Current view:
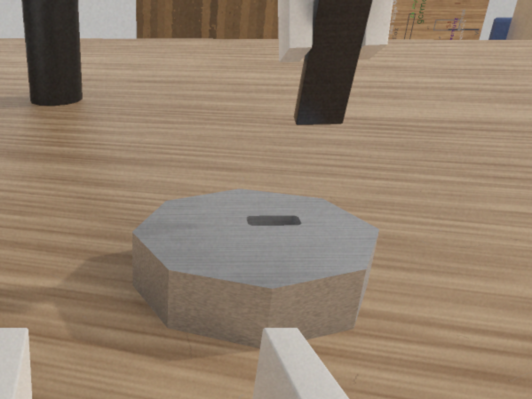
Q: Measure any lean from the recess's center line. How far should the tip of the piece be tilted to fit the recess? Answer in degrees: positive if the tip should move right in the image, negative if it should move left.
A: +3°
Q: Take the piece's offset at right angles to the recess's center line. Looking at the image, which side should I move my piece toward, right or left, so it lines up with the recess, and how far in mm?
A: Left, 10.6 mm
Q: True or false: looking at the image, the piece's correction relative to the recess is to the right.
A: False
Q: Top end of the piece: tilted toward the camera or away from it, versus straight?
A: Toward
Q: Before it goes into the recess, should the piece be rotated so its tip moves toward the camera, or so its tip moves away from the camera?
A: It should be rotated so its tip moves toward the camera.
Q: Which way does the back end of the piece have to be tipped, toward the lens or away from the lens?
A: Away from the lens
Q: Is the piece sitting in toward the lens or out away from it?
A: out
